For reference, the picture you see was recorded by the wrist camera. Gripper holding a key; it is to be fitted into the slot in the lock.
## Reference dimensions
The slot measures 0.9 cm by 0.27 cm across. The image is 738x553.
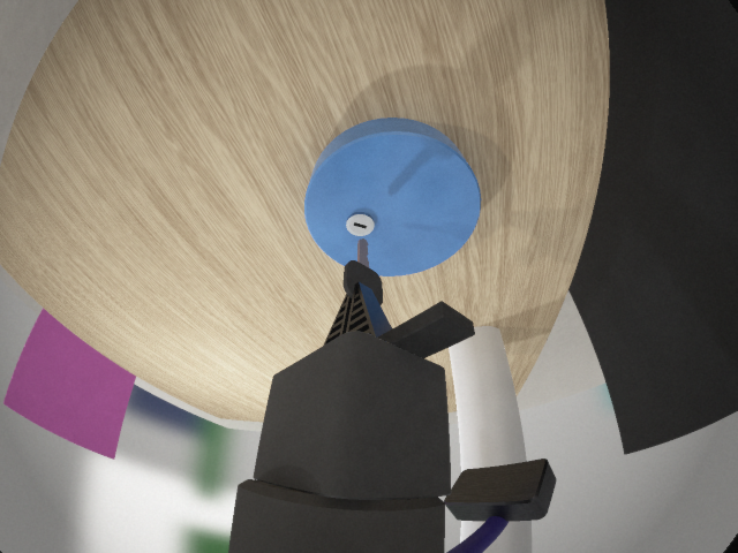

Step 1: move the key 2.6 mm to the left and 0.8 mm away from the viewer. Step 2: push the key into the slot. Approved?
Not yet. Twist the key 19.1 degrees anticlockwise, as seen from its rear end. Then make that move, and push it straight in.
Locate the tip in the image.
(364, 240)
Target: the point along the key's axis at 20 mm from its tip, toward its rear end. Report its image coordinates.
(363, 263)
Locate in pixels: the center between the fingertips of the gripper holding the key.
(359, 289)
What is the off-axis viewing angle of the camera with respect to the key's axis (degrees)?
41.5
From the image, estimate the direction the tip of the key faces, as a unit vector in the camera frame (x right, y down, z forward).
[0.01, -0.74, 0.67]
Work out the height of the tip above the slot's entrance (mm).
15.7
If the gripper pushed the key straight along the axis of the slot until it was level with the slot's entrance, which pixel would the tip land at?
(364, 224)
